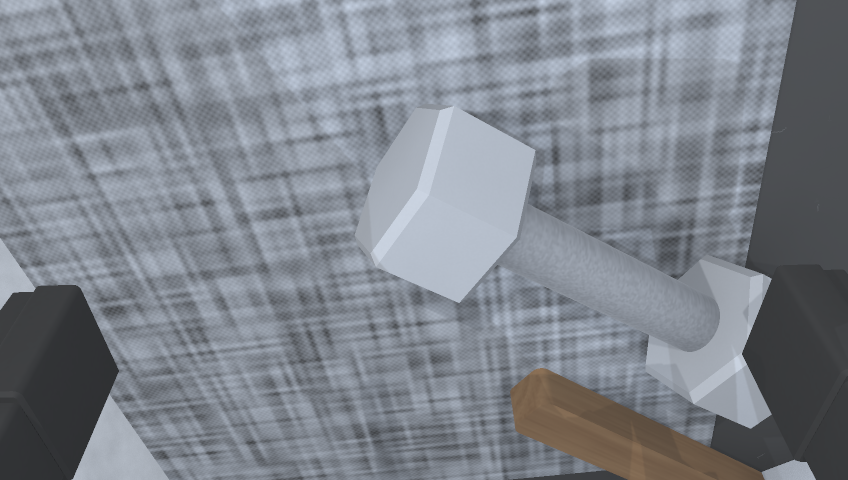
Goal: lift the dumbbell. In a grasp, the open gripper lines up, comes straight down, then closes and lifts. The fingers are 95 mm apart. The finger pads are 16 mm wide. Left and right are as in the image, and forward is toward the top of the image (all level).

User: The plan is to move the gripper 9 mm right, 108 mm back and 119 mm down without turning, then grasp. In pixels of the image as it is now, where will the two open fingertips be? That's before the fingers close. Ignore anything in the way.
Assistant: (320, 297) and (570, 290)

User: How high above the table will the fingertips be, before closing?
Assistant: 27 mm

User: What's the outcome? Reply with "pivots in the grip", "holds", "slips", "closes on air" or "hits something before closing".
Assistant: hits something before closing

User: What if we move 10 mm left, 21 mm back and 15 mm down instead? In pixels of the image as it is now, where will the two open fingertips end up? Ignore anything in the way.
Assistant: (109, 351) and (633, 336)

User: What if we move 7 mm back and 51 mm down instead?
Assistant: (198, 174) and (649, 162)

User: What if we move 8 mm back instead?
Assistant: (118, 365) and (741, 348)

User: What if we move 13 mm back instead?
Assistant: (126, 387) and (731, 370)

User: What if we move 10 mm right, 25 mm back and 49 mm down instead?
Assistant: (254, 246) and (679, 234)
